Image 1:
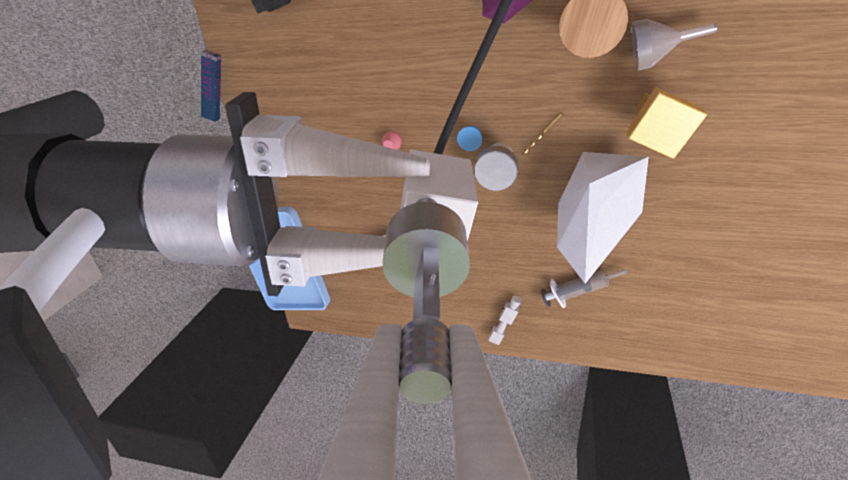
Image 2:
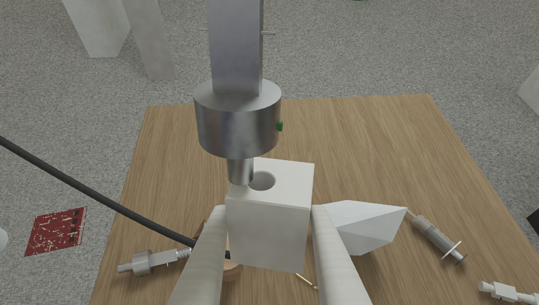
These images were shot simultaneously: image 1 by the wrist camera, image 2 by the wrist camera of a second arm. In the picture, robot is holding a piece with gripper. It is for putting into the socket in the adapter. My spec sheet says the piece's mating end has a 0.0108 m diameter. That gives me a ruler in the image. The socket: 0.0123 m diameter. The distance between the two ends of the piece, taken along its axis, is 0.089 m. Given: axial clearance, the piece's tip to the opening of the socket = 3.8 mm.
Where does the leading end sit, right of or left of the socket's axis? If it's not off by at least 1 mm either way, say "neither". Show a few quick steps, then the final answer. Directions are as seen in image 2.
Leading end at (240, 177), socket at (260, 180)
Gap along the axis ≈ 3.8 mm
Pushed straight in, it lands at (240, 184)
Its miss has a component of 19.9 px left
Scale that way ≈ 2.35 px/mm
Offset = 19.9 / 2.35 = 8.5 mm
Answer: Left
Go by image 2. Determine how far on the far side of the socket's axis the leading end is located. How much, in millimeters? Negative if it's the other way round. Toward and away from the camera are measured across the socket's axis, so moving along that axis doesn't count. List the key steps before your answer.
Image 2: leading end at (240, 177), socket at (260, 180)
Image 1: leading end at (426, 208), socket at (432, 220)
Let g be the gap along the axis, d the offset away from image 2's camera, and s the offset to the right in image 2
s ≈ -8.5 mm
In image 2 it looks 1.3 mm out along the axis: 0.76 g + 0.65 d + 0.03 s = 1.3
In image 1 it looks -2.5 mm across the axis (right is positive): 1.0 d + 0.04 s = -2.5
Solving: g = 3.9 mm, d = -2.2 mm
Answer: -2.2
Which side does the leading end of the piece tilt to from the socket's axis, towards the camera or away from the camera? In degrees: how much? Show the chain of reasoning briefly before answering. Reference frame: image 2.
If it were straight, the piece would be seen about 50° from end-on
It's seen about 50° from end-on
Its tail end leans 50 - 50 = 0°
Answer: 0°
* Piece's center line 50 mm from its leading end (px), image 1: (425, 287)
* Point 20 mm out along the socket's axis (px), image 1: (432, 247)
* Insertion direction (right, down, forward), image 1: [0.01, -0.55, 0.84]
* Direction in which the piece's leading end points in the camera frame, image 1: [0.01, -0.56, 0.83]
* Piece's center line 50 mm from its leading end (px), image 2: (236, 57)
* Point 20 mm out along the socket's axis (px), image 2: (260, 141)
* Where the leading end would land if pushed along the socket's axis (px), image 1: (426, 203)
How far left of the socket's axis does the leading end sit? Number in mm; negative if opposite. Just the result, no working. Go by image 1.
2.6
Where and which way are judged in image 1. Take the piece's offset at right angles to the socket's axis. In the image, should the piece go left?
No
